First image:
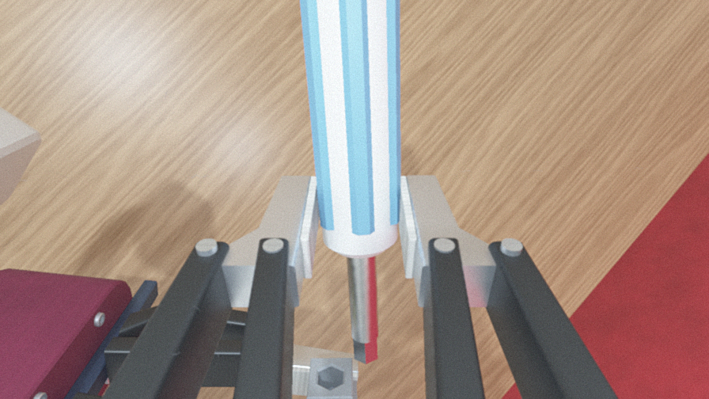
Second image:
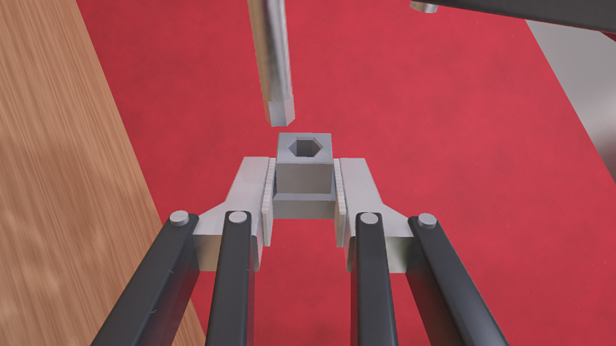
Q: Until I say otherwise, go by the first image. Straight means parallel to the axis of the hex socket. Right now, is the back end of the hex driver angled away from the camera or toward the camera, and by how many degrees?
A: Away from the camera, 4 degrees
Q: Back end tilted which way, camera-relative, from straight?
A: Away from the camera.
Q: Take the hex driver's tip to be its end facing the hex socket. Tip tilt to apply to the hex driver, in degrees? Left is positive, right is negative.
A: +2°
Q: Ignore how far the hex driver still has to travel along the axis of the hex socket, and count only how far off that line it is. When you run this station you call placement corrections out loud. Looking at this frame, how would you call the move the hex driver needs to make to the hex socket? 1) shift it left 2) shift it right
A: 1
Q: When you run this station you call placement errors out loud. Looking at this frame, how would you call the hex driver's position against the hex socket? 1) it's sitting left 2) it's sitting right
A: 2
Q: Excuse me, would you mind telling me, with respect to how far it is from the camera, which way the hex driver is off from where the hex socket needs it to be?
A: Too far from the camera
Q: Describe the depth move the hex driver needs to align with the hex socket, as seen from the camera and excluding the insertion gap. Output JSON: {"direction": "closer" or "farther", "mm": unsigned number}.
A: {"direction": "closer", "mm": 7.6}
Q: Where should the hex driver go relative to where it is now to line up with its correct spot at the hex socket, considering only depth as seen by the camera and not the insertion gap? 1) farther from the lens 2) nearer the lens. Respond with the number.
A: 2
